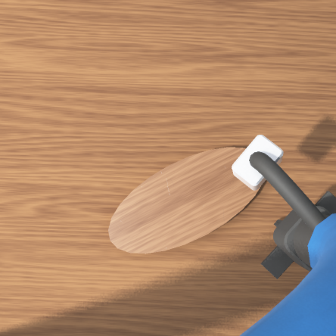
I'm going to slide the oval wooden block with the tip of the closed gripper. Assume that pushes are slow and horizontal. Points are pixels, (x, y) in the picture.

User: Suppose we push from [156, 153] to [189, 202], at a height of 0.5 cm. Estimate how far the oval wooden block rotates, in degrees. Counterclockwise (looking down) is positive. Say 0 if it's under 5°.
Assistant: 0
